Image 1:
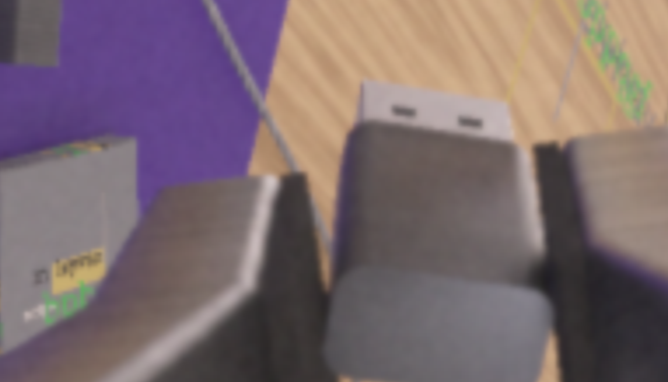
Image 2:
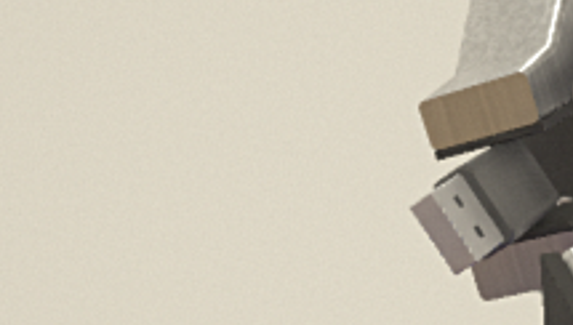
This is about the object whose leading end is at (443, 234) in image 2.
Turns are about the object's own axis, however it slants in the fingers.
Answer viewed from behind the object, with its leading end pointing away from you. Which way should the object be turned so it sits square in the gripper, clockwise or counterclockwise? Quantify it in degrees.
counterclockwise, 17 degrees
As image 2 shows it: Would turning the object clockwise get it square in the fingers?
yes
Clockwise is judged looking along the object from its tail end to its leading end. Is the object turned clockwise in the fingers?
yes
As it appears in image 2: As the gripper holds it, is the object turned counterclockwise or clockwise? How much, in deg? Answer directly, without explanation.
counterclockwise, 17 degrees
